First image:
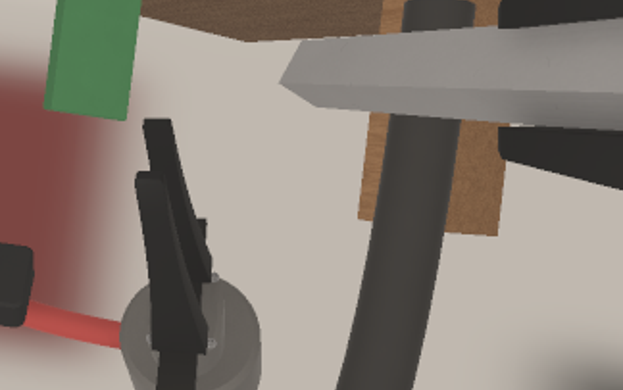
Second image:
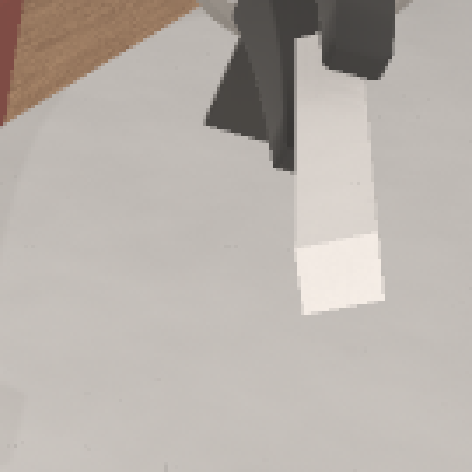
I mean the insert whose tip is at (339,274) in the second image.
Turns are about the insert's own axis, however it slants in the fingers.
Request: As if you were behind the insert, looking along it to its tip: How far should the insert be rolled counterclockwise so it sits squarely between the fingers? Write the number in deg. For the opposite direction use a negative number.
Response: 31
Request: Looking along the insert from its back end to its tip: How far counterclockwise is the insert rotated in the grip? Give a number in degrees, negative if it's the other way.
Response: -31
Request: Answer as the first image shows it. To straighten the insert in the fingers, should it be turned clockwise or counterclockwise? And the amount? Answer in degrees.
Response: counterclockwise, 31 degrees
